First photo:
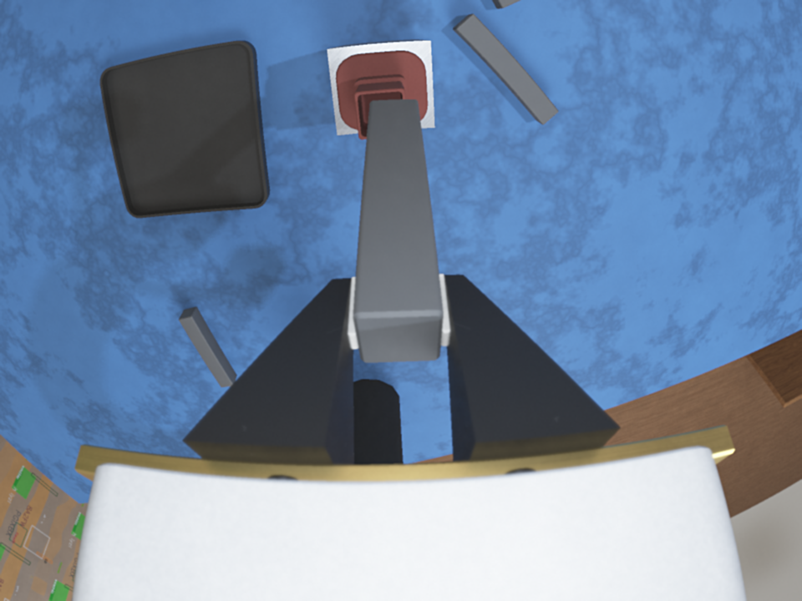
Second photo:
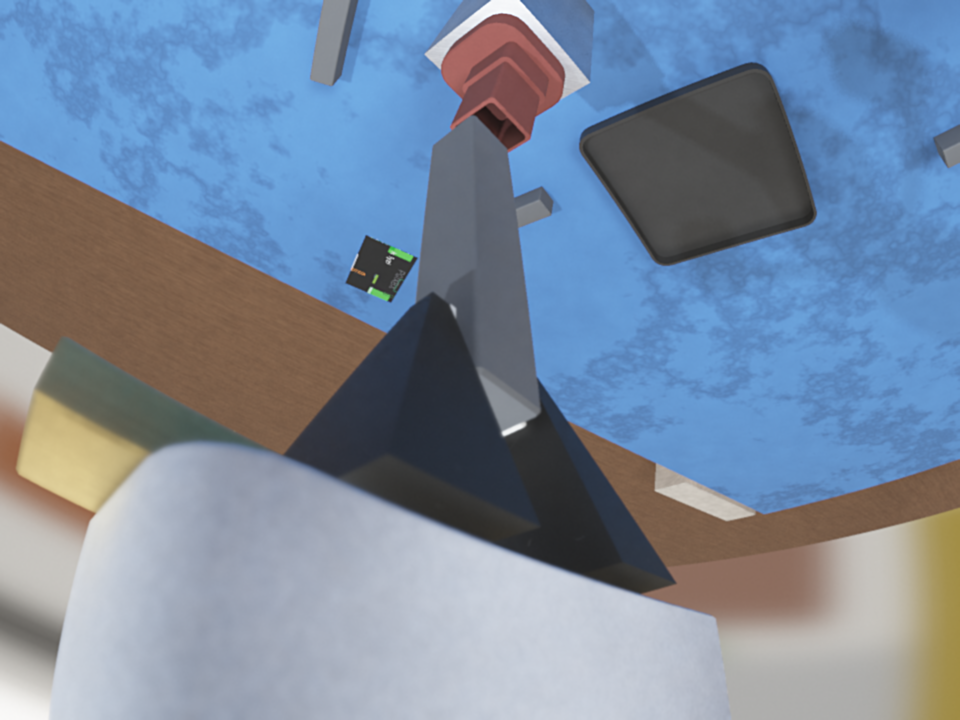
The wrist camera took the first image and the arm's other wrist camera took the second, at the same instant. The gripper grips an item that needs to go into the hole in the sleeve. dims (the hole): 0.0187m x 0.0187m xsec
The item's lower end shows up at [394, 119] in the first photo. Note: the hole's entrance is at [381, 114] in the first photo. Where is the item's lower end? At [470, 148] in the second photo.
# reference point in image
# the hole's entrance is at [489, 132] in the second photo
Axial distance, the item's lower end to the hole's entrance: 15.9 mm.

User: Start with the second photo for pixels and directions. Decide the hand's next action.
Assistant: Tilt the item's rear end 9° to the left and 12° further from the camera, pivoting on its leading end. Shift the item 4.5 mm to the right and 2.5 mm further from the camera. Then push it straight in.
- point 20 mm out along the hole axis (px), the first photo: [381, 123]
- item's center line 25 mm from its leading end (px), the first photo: [395, 151]
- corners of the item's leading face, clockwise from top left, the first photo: [372, 101], [415, 100], [416, 137], [374, 138]
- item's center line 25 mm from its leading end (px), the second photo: [470, 186]
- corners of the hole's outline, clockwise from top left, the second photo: [452, 127], [491, 100], [527, 138], [488, 162]
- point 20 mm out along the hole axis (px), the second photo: [478, 165]
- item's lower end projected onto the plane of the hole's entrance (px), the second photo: [479, 123]
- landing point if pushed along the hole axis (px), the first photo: [393, 112]
